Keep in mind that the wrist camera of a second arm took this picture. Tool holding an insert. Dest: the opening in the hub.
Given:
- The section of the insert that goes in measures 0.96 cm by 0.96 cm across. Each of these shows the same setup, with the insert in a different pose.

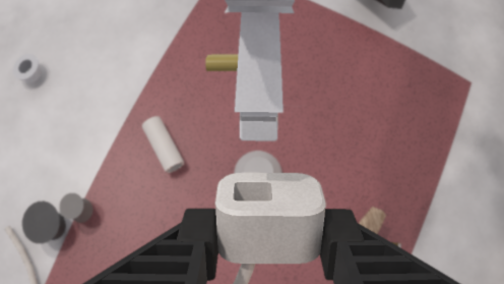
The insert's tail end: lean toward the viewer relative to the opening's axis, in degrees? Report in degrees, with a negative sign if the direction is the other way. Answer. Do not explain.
0
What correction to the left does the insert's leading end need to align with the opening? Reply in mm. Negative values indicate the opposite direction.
2
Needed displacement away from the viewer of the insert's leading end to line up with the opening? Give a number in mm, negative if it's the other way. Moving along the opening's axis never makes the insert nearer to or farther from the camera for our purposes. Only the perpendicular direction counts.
-4
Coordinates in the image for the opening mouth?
[252, 191]
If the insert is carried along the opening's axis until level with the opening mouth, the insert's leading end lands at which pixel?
[258, 184]
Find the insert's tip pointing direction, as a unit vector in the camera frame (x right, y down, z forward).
[-0.01, 0.83, 0.56]

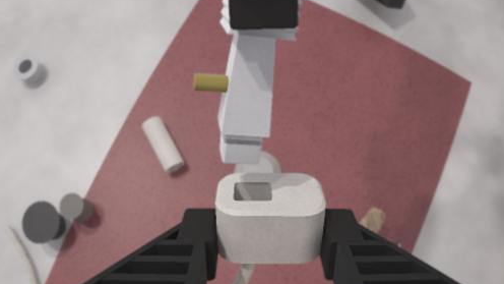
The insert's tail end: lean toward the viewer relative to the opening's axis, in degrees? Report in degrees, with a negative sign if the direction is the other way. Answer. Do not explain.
-1
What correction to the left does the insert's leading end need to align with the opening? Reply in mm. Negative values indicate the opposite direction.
-4
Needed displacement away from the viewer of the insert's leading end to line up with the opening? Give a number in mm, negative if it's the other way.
0
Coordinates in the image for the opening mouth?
[252, 191]
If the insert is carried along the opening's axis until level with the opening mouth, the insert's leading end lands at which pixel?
[239, 190]
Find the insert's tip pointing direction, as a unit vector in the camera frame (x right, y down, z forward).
[-0.13, 0.83, 0.54]

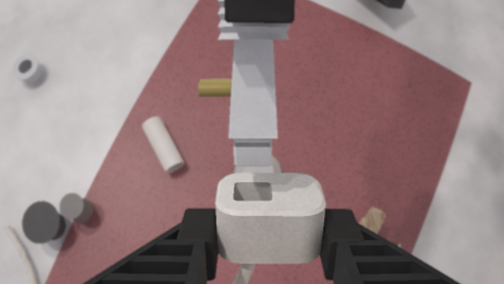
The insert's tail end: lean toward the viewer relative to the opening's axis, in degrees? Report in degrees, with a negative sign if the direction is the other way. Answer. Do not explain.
0
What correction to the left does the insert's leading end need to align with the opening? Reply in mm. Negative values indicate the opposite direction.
0
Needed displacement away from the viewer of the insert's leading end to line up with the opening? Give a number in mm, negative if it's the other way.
0
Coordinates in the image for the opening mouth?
[252, 191]
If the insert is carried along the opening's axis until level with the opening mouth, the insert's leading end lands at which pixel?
[252, 191]
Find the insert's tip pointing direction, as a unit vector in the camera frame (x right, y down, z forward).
[-0.01, 0.83, 0.56]

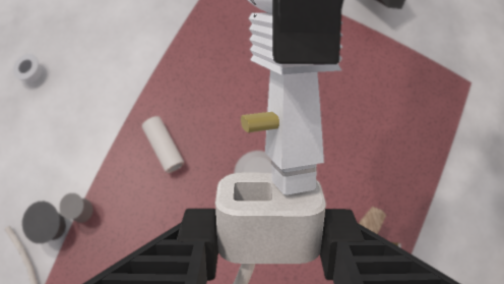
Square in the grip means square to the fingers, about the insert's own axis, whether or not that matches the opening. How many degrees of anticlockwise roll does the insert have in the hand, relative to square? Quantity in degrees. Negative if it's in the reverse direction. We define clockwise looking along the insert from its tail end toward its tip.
18
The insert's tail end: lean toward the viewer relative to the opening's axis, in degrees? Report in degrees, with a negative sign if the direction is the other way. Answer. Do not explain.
-2
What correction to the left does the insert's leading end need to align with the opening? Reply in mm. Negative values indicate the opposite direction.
11
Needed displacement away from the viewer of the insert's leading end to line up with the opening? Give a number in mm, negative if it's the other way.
-1
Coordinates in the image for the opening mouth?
[252, 191]
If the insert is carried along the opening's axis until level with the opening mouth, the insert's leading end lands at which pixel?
[293, 190]
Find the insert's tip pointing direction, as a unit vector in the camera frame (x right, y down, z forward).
[0.03, 0.85, 0.53]

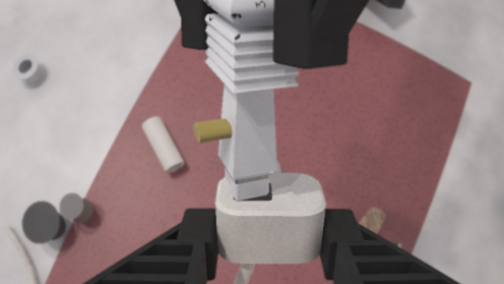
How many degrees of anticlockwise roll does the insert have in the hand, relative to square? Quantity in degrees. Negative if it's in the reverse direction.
-20
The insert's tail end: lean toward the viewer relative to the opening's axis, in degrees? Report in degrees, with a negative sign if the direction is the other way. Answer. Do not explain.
6
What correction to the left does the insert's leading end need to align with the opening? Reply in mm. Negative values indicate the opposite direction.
-2
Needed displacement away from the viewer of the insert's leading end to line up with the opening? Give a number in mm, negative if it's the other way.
0
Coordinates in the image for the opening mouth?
[252, 191]
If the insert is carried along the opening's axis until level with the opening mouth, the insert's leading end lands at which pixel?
[246, 190]
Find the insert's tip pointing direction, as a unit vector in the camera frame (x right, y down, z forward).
[-0.03, 0.76, 0.65]

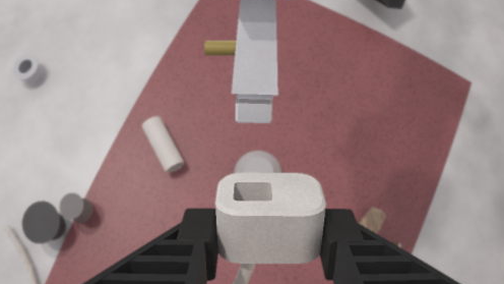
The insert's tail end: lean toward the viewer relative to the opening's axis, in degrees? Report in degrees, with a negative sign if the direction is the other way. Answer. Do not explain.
-2
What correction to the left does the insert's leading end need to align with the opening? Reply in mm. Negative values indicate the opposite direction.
0
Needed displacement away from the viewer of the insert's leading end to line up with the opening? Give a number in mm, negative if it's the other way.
-10
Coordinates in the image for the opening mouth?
[252, 191]
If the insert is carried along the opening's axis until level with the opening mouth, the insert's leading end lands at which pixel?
[253, 174]
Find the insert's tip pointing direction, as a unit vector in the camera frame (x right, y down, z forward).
[-0.04, 0.84, 0.54]

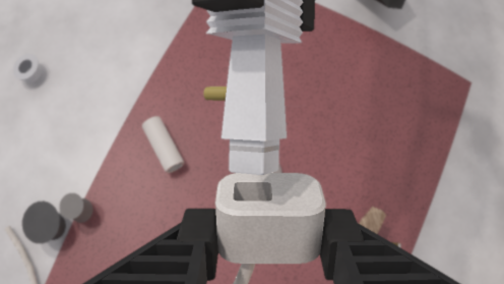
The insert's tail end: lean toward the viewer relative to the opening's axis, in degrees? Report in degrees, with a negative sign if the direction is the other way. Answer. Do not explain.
-18
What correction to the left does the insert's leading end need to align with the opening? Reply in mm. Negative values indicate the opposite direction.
0
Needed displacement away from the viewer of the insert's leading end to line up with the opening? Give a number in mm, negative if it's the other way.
7
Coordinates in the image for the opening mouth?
[252, 191]
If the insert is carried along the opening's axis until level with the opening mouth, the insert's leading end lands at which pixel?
[254, 203]
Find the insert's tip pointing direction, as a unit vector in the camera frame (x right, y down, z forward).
[-0.02, 0.96, 0.29]
